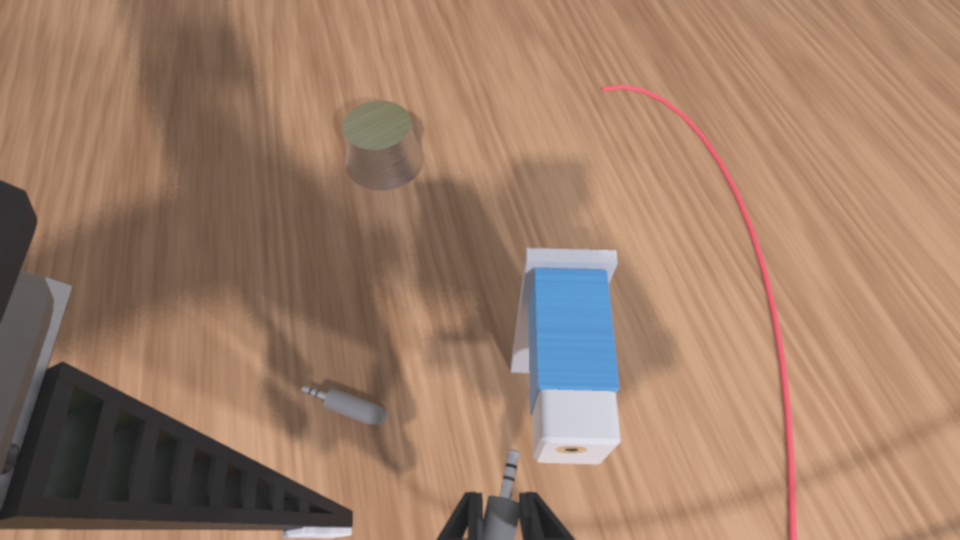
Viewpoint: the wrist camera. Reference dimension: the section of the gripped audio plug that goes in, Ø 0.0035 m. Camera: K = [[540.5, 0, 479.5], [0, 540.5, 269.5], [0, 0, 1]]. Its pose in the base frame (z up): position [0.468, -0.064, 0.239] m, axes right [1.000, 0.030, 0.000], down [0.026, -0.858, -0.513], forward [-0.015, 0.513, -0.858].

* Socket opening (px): (571, 449)
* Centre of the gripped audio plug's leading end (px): (514, 450)
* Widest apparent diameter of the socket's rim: 14 px
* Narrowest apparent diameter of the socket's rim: 3 px
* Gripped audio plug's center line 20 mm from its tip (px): (500, 523)
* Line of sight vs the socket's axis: 77°
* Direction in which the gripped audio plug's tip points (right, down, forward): [0.23, -0.84, 0.50]
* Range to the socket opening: 16.9 cm
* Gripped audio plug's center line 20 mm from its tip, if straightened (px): (514, 525)
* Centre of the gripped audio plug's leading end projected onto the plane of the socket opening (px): (514, 449)
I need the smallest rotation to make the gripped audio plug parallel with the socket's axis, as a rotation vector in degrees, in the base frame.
[0, 0, 12]
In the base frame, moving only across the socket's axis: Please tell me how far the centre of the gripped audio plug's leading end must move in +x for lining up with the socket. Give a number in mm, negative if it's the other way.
16.5
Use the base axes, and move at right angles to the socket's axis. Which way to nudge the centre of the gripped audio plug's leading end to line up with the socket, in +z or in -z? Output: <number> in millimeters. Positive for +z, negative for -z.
1.5
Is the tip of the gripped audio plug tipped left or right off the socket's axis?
Right
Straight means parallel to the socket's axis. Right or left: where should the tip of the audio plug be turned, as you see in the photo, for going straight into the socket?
left
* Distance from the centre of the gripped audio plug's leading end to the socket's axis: 16.6 mm
